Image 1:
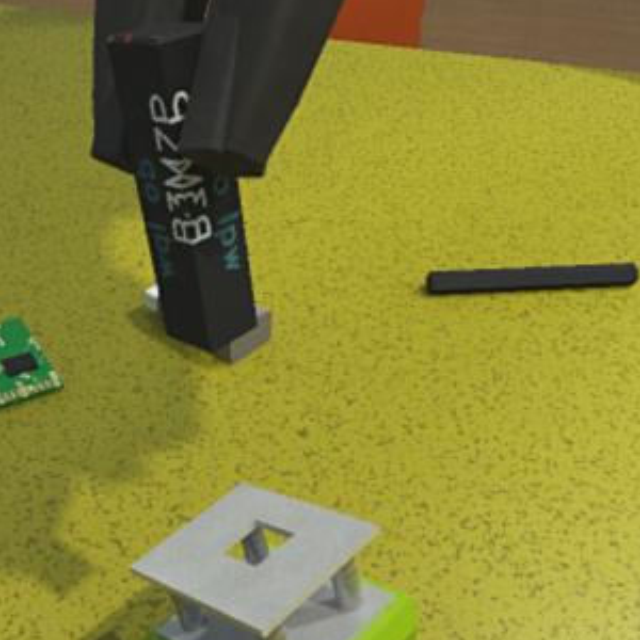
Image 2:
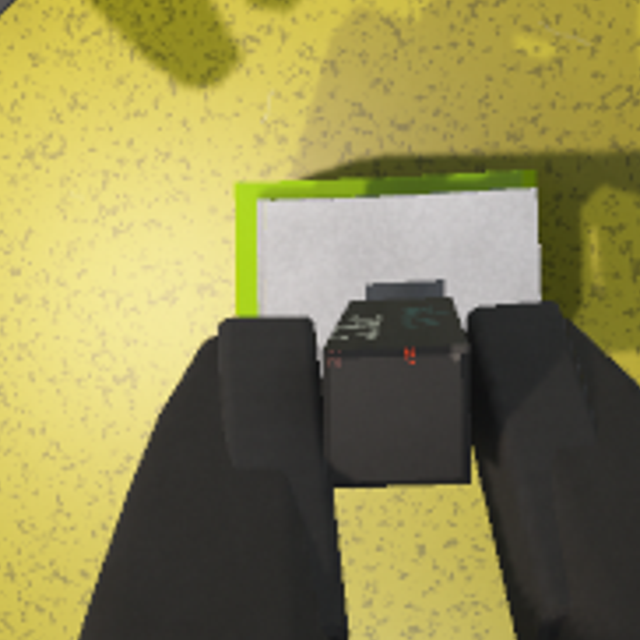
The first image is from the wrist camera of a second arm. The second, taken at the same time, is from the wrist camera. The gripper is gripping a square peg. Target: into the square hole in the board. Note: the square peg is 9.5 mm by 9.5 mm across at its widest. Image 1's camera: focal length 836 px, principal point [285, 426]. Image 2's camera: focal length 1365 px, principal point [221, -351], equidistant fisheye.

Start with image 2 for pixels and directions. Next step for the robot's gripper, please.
Tilt the square peg's back end 10 degrees right, pivoting on its tip. Shift the square peg 7.9 mm right and 1.7 mm down in the image. Then slide it straight in.
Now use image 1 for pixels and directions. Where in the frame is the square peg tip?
[213, 333]
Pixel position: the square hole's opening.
[255, 542]
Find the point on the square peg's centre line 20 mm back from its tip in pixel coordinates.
[190, 202]
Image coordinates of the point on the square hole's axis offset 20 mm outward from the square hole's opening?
[226, 446]
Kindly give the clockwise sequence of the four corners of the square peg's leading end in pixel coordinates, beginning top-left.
[172, 338], [213, 315], [253, 329], [212, 353]
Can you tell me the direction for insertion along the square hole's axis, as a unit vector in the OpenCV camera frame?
[0.23, 0.86, 0.45]
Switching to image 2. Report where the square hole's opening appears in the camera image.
[407, 321]
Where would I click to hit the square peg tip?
[402, 347]
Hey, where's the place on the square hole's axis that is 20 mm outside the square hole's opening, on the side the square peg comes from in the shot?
[438, 337]
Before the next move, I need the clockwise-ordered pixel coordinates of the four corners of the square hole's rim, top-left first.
[365, 284], [446, 279], [448, 358], [366, 364]
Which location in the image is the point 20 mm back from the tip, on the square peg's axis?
[400, 375]
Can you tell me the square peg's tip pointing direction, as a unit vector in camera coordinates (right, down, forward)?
[0.14, 0.38, 0.91]
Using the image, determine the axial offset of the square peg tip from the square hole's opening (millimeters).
42.3 mm
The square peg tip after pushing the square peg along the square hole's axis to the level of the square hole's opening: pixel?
[344, 310]
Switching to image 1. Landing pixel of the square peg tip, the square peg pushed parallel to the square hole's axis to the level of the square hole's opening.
[279, 560]
